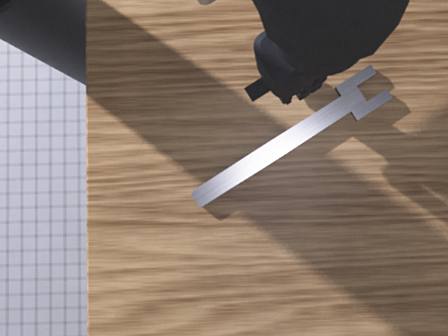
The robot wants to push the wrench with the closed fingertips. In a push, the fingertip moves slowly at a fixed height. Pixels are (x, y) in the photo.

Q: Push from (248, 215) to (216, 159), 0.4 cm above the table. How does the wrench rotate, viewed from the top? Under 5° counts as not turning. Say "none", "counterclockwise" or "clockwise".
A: clockwise
